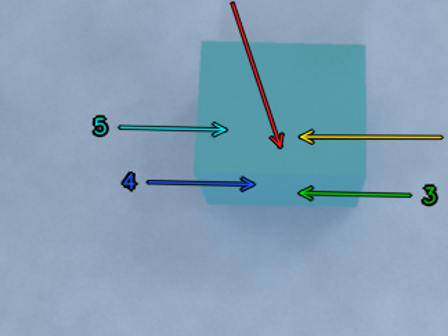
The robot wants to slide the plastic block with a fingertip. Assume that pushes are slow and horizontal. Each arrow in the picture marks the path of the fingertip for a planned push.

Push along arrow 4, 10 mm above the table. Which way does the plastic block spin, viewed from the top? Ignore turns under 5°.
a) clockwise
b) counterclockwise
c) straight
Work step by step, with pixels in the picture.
The push goes from (148, 182) to (253, 184).
In the picture, it goes mostly right.
The center of mass is at (282, 128). Projected to the push's height, it's at (283, 136).
The push's line passes below the center of mass.
Pushing right, below the center of mass, turns it counterclockwise.
Answer: b
